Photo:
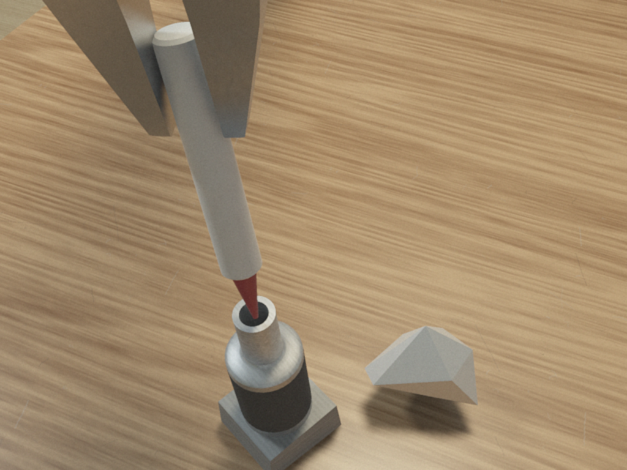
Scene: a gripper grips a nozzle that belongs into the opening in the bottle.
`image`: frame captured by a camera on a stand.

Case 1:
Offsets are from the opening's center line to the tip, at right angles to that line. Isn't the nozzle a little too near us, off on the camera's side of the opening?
Yes
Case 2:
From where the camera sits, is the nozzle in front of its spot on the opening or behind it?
in front
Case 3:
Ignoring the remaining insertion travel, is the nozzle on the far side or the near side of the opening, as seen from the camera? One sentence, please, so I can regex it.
It is on the near side.
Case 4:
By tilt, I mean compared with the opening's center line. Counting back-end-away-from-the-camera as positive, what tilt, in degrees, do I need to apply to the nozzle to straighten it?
-14.7 degrees
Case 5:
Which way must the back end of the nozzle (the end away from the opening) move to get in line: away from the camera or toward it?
Toward it
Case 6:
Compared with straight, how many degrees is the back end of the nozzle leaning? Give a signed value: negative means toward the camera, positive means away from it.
+14.7°
